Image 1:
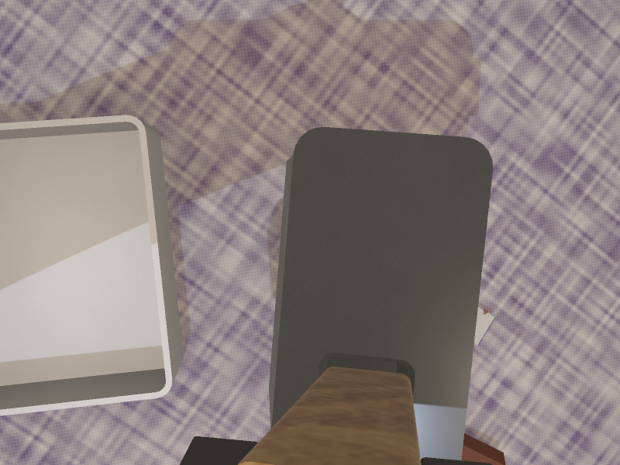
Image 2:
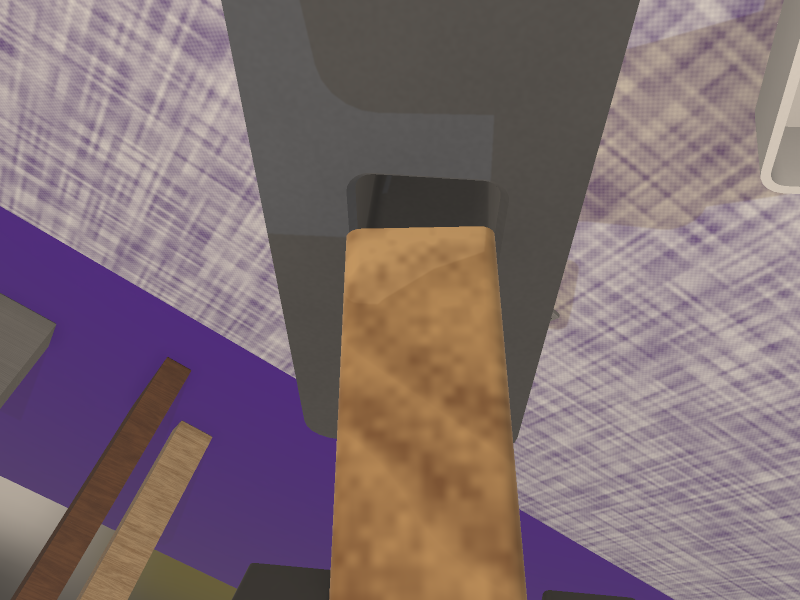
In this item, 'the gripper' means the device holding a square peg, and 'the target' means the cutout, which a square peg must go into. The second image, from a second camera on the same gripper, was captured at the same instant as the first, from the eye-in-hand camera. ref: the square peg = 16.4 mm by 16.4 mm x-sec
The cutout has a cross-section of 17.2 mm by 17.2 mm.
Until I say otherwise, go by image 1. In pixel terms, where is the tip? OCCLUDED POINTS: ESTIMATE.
(364, 414)

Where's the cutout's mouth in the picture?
(363, 402)

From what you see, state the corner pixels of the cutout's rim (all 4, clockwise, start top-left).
(324, 355), (411, 365), (402, 449), (317, 439)

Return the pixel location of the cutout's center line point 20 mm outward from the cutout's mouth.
(364, 451)

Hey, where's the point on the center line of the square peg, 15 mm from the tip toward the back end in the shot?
(358, 435)

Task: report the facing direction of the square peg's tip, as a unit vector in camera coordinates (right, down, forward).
[0.17, 0.11, 0.98]

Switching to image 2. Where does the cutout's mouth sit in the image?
(425, 236)

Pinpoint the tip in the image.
(420, 269)

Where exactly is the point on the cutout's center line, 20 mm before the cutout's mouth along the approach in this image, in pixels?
(413, 369)

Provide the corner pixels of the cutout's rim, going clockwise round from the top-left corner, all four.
(353, 178), (503, 187), (487, 287), (359, 278)

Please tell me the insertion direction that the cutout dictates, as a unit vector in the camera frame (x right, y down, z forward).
[0.09, -0.76, 0.65]

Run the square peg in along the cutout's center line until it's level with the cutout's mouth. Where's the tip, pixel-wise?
(423, 236)

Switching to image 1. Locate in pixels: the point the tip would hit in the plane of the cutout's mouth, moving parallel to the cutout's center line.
(364, 402)

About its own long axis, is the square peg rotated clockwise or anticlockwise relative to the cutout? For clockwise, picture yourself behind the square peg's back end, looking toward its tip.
Anticlockwise

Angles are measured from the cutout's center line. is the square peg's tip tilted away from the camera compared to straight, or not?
yes

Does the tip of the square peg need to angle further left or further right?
Further left

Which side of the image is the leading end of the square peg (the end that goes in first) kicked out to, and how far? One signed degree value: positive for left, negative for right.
-4°

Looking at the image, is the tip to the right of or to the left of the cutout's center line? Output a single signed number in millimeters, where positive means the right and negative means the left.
0.2

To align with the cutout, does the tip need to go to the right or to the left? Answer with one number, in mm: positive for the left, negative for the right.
0.2

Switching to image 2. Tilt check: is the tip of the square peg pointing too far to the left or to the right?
left
